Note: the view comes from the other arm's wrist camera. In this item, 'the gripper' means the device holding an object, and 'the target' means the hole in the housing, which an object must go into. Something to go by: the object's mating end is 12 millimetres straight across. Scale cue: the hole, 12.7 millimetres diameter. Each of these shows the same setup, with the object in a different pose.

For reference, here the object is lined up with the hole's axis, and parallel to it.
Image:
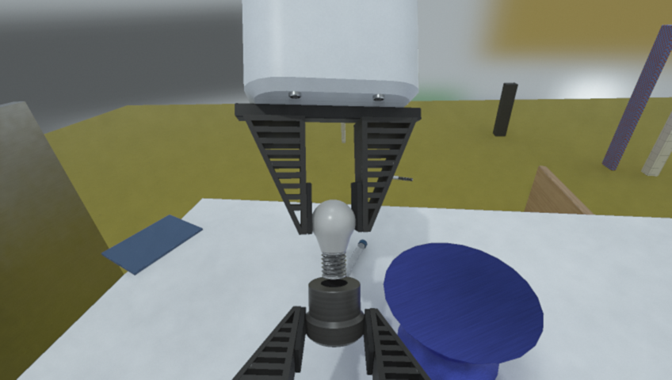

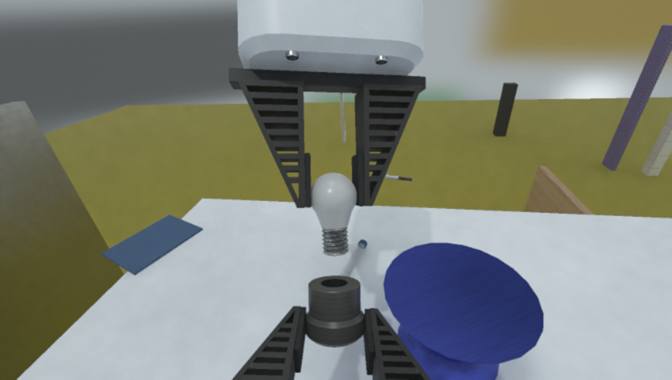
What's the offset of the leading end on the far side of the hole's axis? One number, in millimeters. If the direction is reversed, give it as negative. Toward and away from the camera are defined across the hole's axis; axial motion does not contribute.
-5.6
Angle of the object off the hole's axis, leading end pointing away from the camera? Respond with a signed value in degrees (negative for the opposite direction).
+4
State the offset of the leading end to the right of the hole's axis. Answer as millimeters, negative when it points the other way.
+1.0
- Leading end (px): [335, 252]
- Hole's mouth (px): [334, 282]
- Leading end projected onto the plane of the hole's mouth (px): [336, 286]
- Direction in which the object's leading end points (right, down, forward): [0.05, 1.00, 0.08]
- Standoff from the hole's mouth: 15.5 mm

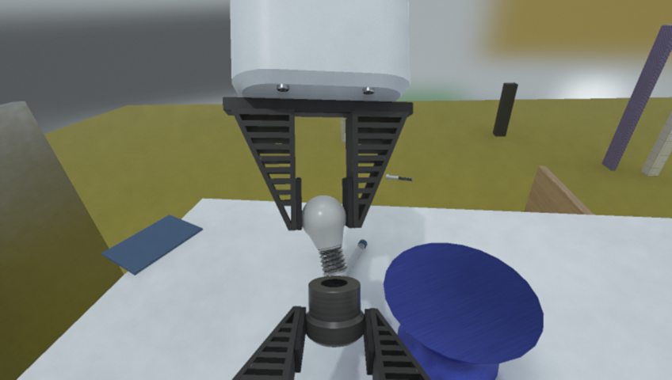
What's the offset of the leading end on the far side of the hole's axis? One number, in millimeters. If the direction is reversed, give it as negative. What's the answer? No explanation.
-4.0
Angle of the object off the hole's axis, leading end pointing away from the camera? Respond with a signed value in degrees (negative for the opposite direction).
-6
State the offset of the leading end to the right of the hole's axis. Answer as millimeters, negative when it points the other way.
+0.6
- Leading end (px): [335, 272]
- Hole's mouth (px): [334, 282]
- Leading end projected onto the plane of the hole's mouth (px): [335, 285]
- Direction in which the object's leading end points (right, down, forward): [0.22, 0.97, -0.10]
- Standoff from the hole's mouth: 6.0 mm

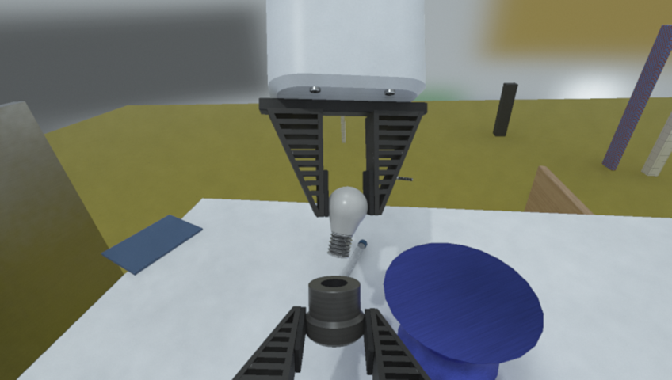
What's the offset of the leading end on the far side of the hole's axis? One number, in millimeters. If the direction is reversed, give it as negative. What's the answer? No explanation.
+13.3
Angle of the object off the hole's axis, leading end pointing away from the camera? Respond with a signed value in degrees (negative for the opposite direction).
+1
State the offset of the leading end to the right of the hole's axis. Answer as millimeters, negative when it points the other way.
+2.1
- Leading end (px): [337, 255]
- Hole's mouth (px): [334, 282]
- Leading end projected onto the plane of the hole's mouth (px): [338, 274]
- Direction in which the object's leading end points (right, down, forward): [-0.18, 0.98, 0.02]
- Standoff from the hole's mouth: 9.9 mm

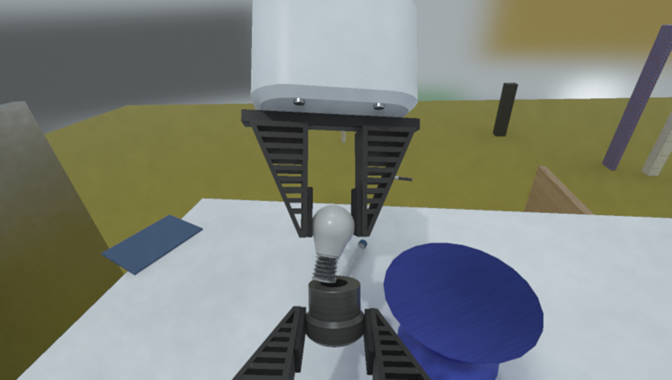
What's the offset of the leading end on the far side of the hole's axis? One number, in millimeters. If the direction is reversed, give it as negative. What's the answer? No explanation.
-0.9
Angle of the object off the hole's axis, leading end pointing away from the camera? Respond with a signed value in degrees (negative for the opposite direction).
-10
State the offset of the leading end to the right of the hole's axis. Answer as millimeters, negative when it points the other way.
-4.9
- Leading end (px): [323, 280]
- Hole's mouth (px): [334, 282]
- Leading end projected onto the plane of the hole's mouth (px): [323, 283]
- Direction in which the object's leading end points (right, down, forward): [-0.17, 0.97, -0.17]
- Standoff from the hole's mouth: 1.5 mm

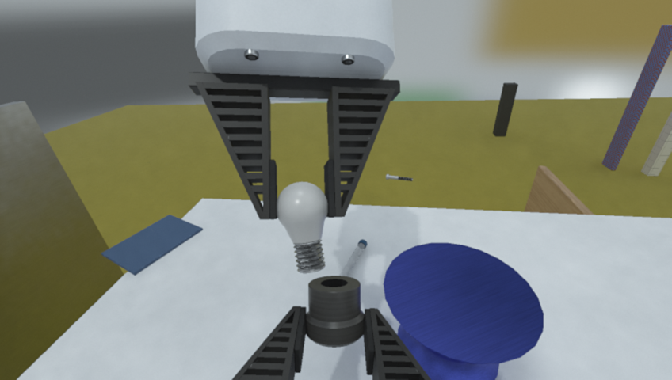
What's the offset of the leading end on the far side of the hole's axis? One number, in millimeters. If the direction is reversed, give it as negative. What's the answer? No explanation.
-17.7
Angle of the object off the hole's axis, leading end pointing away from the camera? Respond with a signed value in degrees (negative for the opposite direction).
+1
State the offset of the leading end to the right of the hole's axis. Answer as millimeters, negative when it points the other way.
-9.7
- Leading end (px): [311, 268]
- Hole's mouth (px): [334, 282]
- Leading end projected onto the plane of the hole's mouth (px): [312, 297]
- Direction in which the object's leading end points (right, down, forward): [0.15, 0.99, 0.03]
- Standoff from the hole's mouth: 11.7 mm

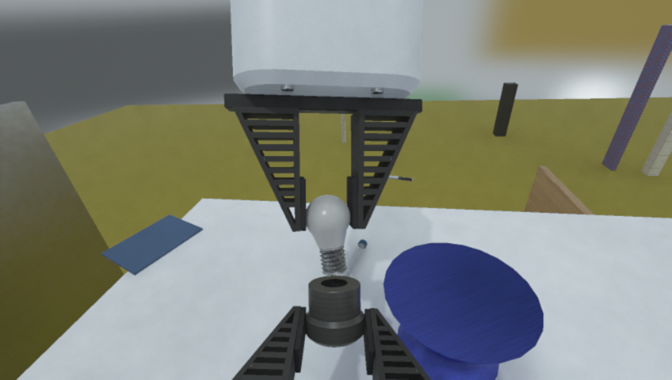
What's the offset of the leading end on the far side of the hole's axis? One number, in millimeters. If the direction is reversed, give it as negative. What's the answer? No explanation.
-1.8
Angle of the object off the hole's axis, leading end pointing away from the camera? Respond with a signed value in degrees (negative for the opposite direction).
+1
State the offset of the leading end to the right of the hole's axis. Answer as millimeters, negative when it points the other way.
+0.4
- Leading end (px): [334, 271]
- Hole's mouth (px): [334, 282]
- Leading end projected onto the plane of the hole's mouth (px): [335, 284]
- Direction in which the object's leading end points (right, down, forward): [0.13, 0.99, 0.03]
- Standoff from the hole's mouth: 5.9 mm

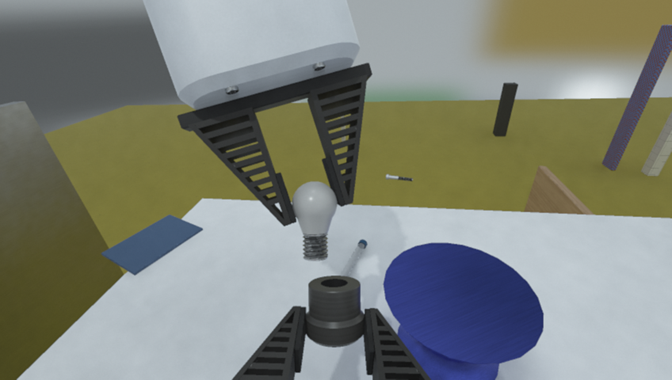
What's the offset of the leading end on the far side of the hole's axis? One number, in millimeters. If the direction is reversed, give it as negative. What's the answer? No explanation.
-0.7
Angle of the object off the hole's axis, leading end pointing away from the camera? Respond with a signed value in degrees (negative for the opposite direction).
0
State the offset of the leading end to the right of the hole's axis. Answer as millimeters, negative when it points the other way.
-8.5
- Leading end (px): [315, 258]
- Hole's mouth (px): [334, 282]
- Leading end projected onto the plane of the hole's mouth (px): [316, 283]
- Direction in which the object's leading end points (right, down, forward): [0.02, 1.00, 0.01]
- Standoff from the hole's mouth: 12.0 mm
